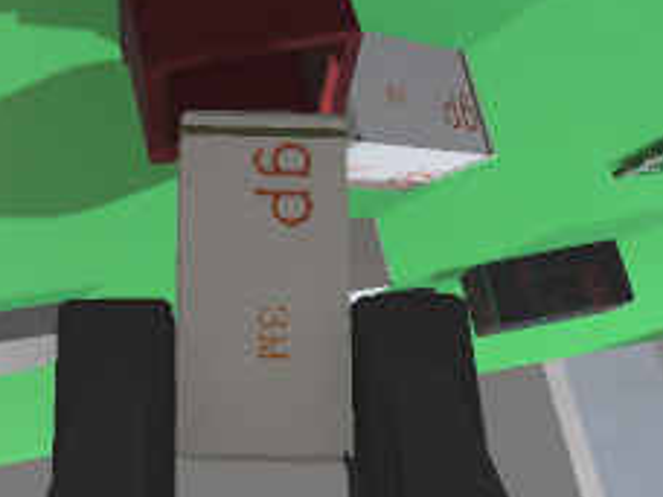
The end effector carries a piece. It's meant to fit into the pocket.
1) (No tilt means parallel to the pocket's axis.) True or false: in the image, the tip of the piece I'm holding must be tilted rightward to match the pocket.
False
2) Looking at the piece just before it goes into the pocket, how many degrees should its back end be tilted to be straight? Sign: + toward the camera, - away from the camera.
+12°
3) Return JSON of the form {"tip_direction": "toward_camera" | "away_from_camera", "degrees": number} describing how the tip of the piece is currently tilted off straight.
{"tip_direction": "toward_camera", "degrees": 12}
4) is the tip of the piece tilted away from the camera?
no
